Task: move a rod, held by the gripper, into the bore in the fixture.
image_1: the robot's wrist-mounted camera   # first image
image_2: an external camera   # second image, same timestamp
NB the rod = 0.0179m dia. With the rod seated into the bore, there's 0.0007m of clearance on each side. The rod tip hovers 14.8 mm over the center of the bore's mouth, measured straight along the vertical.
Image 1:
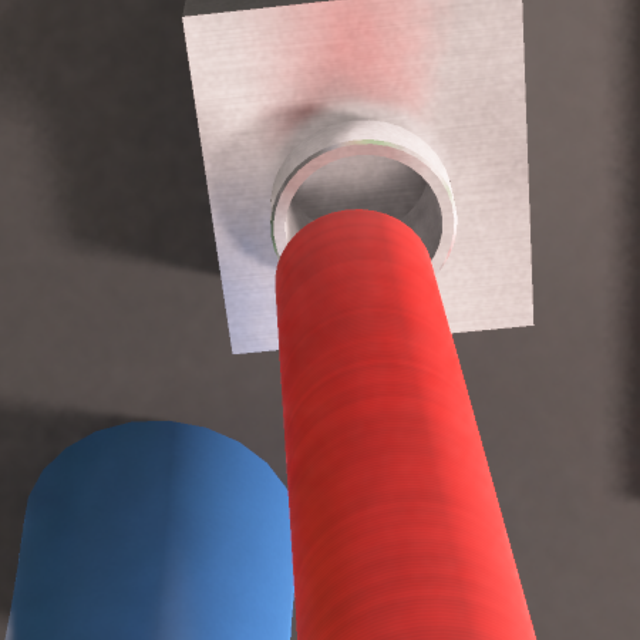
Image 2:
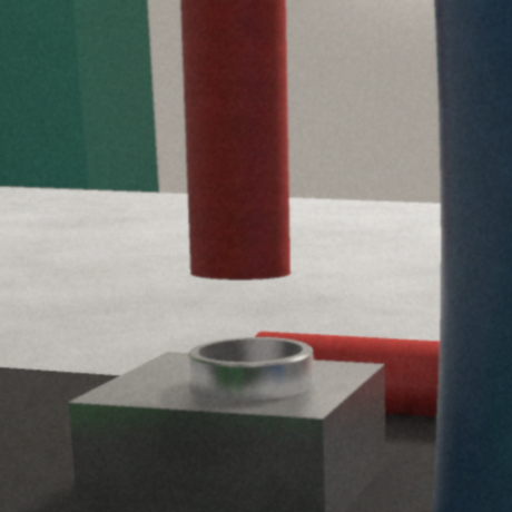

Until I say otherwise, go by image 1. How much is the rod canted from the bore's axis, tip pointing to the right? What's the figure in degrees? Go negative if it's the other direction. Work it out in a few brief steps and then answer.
Tip at (353, 281)
50 mm back along its center line: (401, 562)
If it were straight, that would be at (379, 562)
The difference has a component of 21.3 px to the right
At about 12.14 px/mm, that's 21.3 / 12.14 = 1.8 mm
Its tail end leans asin(1.8 / 50) = 2° that way, so its tip points to the left
Answer: -2
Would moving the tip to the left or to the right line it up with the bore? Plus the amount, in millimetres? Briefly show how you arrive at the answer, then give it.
Tip at (353, 281), bore at (363, 227)
Gap along the axis ≈ 14.8 mm
Pushed straight in, it lands at (348, 225)
Its miss has a component of 14.8 px to the left
Scale that way ≈ 8.18 px/mm
Offset = 14.8 / 8.18 = 1.8 mm
Answer: right, 1.8 mm
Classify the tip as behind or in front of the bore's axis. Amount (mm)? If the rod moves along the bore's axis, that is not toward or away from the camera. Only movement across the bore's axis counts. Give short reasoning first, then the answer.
Image 1: tip at (353, 281), bore at (363, 227)
Image 2: tip at (240, 273), bore at (250, 350)
Let g be the gap along the axis, d the offset away from image 1's camera, and s the offset to the right in image 1
s ≈ -1.8 mm
In image 1 it looks 5.9 mm out along the axis: 0.43 g + 0.9 d + 0.01 s = 5.9
In image 2 it looks 14.1 mm out along the axis: 0.97 g - 0.08 d + 0.21 s = 14.1
Solving: g = 14.9 mm, d = -0.5 mm
Answer: in front, 0.5 mm
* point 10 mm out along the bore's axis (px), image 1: (368, 264)
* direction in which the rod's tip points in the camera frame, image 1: [-0.04, -0.47, 0.88]
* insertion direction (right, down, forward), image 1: [0.00, -0.47, 0.88]
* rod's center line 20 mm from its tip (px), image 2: (237, 162)
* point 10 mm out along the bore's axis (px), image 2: (248, 297)
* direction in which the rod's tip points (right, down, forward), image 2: [-0.03, 0.97, 0.23]
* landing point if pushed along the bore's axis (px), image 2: (244, 352)
